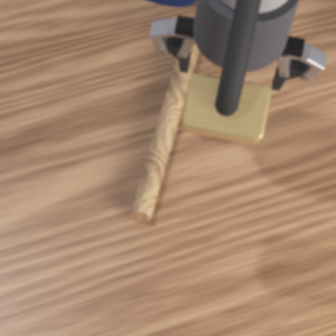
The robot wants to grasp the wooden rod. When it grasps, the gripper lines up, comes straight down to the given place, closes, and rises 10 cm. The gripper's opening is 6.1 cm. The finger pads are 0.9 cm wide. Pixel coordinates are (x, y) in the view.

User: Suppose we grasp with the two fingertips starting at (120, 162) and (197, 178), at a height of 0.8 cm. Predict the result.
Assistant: It's held firmly, and lifts cleanly.
